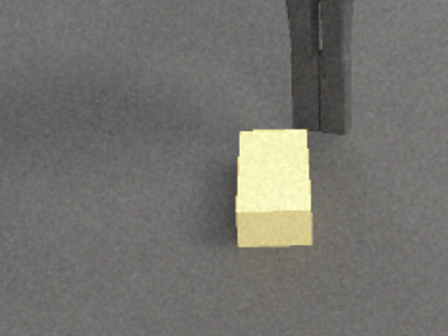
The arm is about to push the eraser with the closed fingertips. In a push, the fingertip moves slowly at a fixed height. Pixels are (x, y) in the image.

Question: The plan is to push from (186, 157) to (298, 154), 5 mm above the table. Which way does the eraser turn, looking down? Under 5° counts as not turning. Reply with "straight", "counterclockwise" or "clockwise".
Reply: clockwise
